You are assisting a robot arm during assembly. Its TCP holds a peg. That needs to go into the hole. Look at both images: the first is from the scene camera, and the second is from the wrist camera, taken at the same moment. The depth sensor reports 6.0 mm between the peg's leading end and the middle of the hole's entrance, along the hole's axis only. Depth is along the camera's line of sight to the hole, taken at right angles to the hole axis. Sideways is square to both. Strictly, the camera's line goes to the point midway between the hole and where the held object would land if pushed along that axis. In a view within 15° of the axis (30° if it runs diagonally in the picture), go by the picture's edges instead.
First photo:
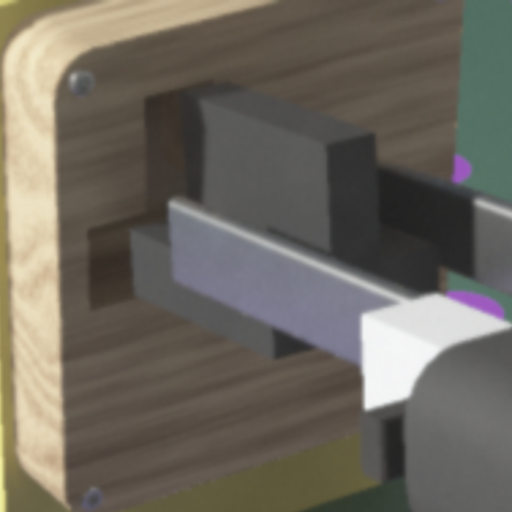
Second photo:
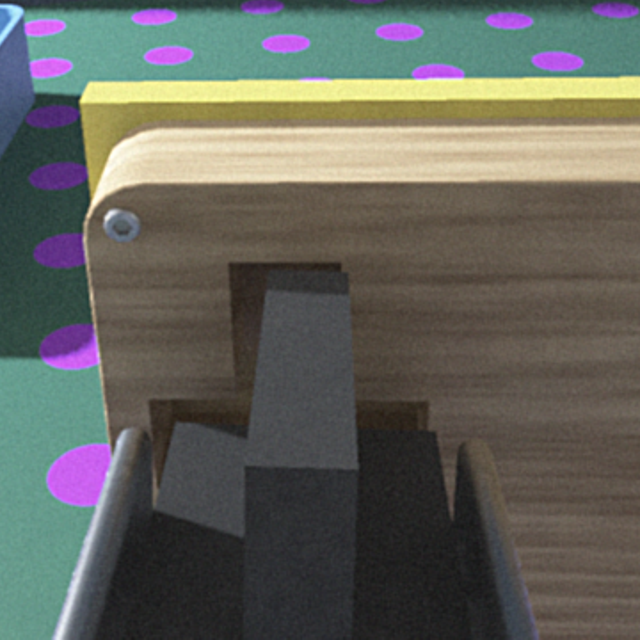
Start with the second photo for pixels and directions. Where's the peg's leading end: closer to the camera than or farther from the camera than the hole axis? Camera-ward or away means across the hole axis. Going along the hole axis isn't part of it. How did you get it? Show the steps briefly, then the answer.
The second photo: leading end at (305, 392), hole at (287, 383)
The first photo: leading end at (210, 181), hole at (179, 188)
Let g be the gap along the axis, d the offset away from the second photo's camera, and s the offset to the right in the second photo
s ≈ 2.5 mm
In the second photo it looks 1.1 mm out along the axis: 0.61 g + 0.79 d - 0.01 s = 1.1
In the first photo it looks -4.1 mm across the axis (down is positive): 0.77 d - 0.64 s = -4.1
Solving: g = 6.0 mm, d = -3.2 mm
Final answer: closer
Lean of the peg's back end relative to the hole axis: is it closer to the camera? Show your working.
If it were straight, the peg would be seen about 38° from end-on
It's seen about 28° from end-on
Its back end leans 38 - 28 = 10° closer to the camera, so its leading end points farther from the camera
Final answer: yes
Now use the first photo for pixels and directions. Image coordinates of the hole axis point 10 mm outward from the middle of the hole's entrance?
(209, 209)
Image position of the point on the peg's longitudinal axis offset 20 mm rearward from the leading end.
(270, 205)
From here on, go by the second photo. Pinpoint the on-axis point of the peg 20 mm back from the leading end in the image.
(302, 476)
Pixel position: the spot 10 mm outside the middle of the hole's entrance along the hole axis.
(285, 431)
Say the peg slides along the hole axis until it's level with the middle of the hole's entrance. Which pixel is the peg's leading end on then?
(306, 365)
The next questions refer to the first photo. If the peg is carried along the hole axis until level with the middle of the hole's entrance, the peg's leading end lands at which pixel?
(192, 169)
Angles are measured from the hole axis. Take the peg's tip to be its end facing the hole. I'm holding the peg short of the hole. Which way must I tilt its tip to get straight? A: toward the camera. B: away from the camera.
A
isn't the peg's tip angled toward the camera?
no
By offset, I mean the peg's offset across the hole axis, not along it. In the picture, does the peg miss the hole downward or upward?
It misses upward in the picture.
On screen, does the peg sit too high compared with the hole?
Yes
